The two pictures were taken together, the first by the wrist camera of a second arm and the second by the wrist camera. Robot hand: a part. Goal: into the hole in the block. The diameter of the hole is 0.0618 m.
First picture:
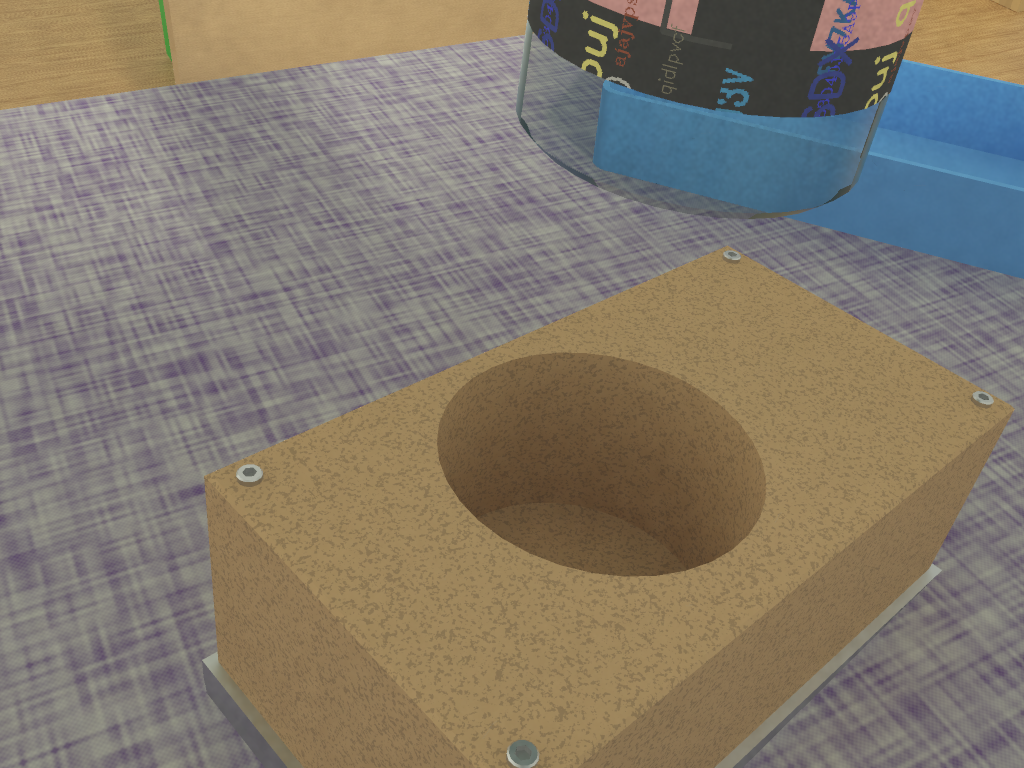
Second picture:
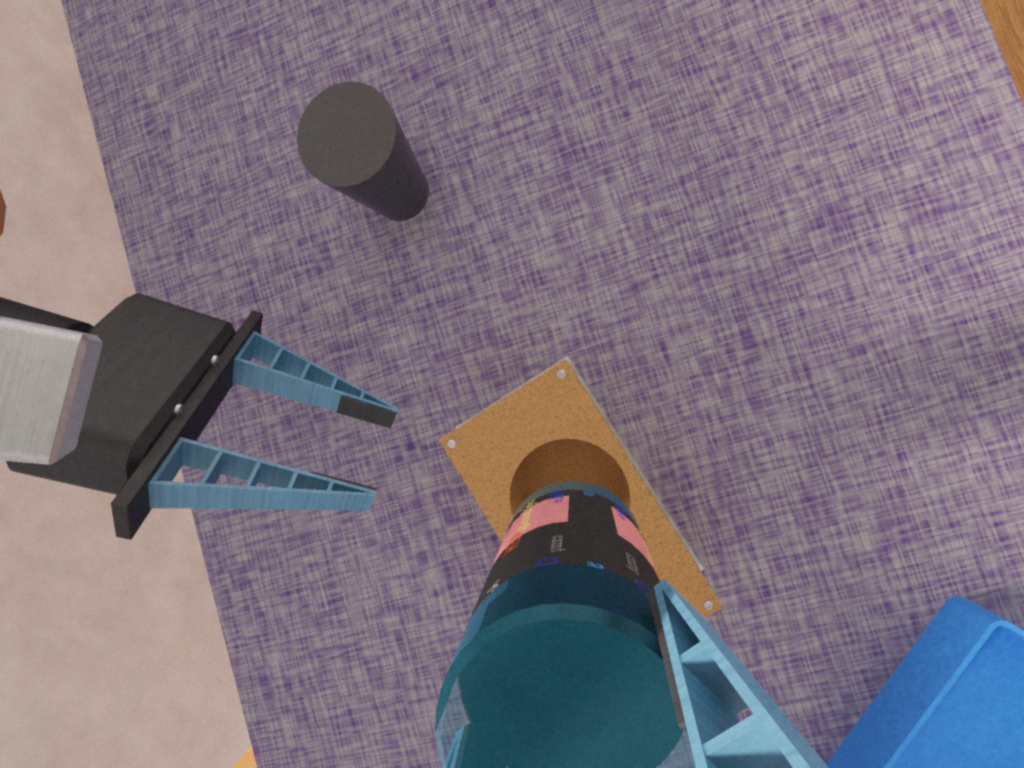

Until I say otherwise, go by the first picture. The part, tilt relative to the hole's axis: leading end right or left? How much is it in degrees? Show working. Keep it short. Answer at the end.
Leading end at [684, 139]
10 mm back along its center line: [700, 76]
If it were straight, that would be at [699, 76]
The difference has a component of 0.2 px right
At about 6.81 px/mm, that's 0.2 / 6.81 = 0.0 mm
Its rear end leans asin(0.0 / 10) = 0° that way
Answer: 0 deg
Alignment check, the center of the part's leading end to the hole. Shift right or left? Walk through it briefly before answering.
Leading end at [684, 139], hole at [602, 450]
Gap along the axis ≈ 61.4 mm
Pushed straight in, it lands at [612, 440]
Its miss has a component of 8.0 px right
Scale that way ≈ 5.35 px/mm
Offset = 8.0 / 5.35 = 1.5 mm
Answer: left
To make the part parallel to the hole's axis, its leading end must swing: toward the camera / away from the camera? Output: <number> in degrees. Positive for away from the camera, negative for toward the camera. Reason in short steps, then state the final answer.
If it were straight, the part would be seen about 67° from end-on
It's seen about 67° from end-on
Its rear end leans 67 - 67 = 0°
Answer: 0
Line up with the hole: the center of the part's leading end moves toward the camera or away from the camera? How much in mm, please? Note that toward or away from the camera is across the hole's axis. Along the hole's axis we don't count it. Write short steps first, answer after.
The first picture: leading end at [684, 139], hole at [602, 450]
The second picture: leading end at [573, 546], hole at [569, 498]
Let g be the gap along the axis, d the offset away from the first picture's camera, and s the offset to the right in the first picture
s ≈ 1.5 mm
In the first picture it looks 49.4 mm out along the axis: 0.77 g + 0.64 d = 49.4
In the second picture it looks 2.8 mm across the axis (right is positive): 0.94 d - 0.35 s = 2.8
Solving: g = 61.2 mm, d = 3.5 mm
Answer: toward, 3.5 mm
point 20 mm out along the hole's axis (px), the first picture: [622, 365]
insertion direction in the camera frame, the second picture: [0.13, -0.04, 0.99]
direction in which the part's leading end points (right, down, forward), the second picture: [0.13, -0.04, 0.99]
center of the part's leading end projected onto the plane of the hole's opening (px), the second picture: [574, 503]
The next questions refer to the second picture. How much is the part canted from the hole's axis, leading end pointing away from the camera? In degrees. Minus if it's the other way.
0
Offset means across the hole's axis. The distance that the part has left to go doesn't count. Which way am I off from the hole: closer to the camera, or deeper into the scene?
Deeper into the scene.
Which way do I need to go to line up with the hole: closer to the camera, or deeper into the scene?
Closer to the camera.
